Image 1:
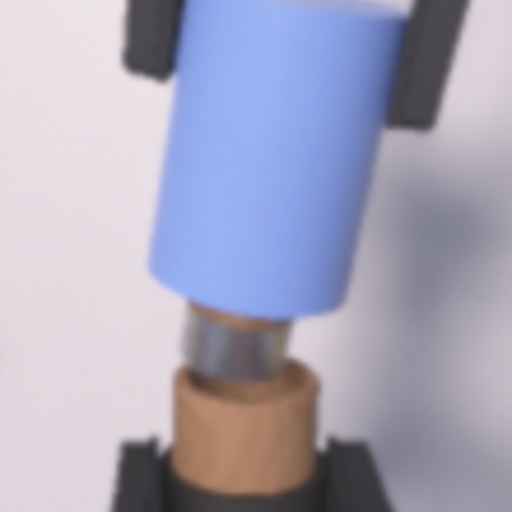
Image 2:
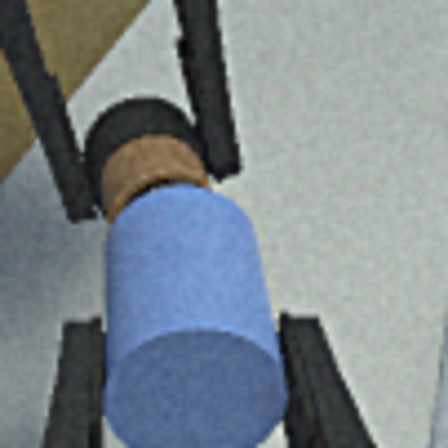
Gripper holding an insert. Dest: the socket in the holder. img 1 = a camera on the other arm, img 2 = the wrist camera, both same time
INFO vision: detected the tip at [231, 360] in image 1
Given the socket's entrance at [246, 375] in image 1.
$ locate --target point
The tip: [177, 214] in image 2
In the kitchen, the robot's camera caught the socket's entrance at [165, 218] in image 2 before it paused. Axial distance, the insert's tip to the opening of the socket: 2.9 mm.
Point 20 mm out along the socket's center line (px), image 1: [250, 221]
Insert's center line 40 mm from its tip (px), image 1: [292, 31]
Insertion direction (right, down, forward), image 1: [-0.01, 0.94, 0.35]
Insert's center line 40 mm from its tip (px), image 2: [193, 380]
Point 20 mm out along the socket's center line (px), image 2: [190, 290]
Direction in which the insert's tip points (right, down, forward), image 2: [-0.03, -0.54, 0.84]
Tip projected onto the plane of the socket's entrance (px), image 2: [174, 204]
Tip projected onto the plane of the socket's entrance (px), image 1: [230, 382]
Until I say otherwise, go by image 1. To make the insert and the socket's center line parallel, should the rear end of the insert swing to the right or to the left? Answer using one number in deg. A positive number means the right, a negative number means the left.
-9
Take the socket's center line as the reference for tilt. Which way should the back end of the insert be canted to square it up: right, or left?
It should be canted left.
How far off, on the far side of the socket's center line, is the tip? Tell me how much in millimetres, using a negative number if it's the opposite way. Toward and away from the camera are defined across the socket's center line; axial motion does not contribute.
-2
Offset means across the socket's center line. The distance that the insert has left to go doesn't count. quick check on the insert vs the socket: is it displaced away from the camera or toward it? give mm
toward the camera, 2 mm
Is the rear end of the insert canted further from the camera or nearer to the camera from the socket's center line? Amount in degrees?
Nearer, 1°
